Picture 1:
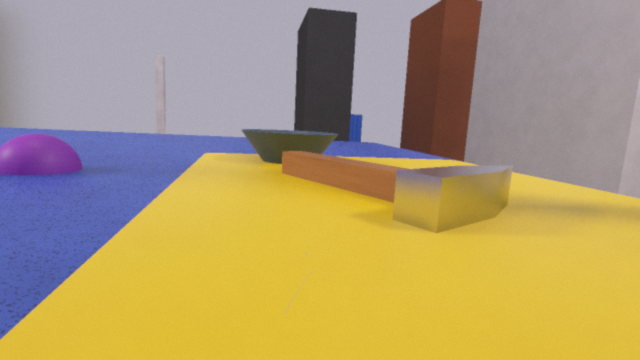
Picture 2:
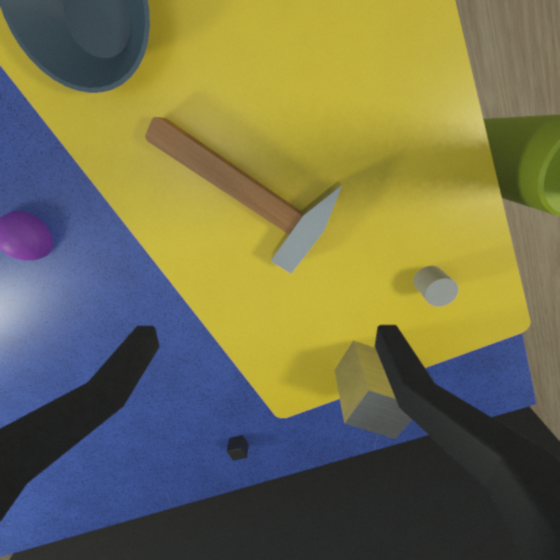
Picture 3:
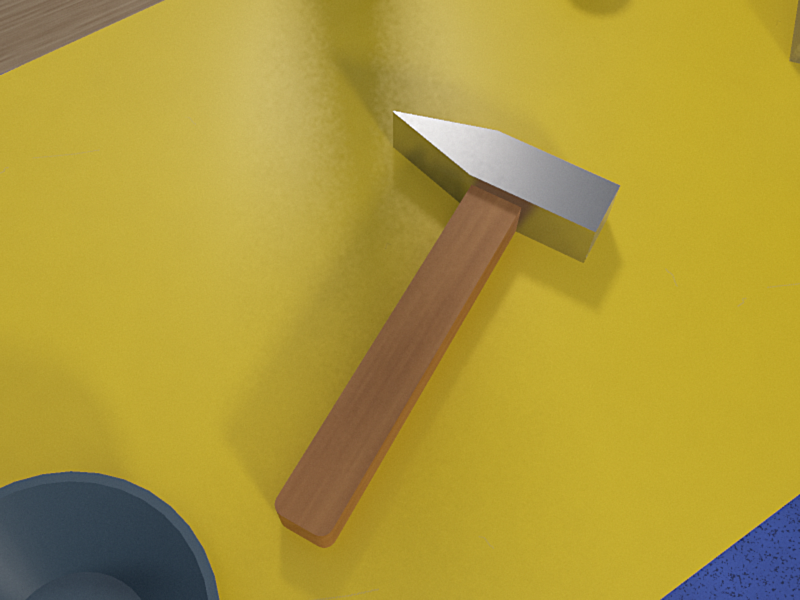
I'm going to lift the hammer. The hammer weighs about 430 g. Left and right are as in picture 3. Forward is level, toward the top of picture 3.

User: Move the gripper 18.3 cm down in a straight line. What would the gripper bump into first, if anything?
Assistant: Nothing
